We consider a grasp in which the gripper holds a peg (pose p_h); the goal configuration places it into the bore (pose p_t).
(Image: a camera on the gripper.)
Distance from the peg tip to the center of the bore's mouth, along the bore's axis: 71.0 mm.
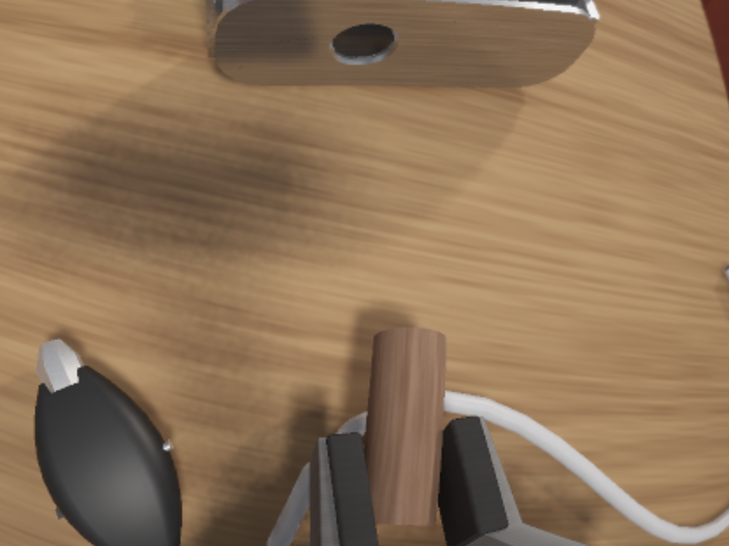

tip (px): (409, 339)
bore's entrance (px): (364, 45)
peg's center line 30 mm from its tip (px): (399, 480)
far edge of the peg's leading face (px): (409, 350)
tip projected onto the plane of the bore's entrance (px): (369, 54)
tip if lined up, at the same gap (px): (404, 338)
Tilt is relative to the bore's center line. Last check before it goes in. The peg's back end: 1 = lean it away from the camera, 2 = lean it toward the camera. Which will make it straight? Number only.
1
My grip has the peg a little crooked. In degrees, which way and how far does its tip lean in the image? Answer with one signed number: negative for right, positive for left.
-7°
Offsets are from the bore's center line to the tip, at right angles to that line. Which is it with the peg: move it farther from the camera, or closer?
Move it closer to the camera, 4.7 mm.
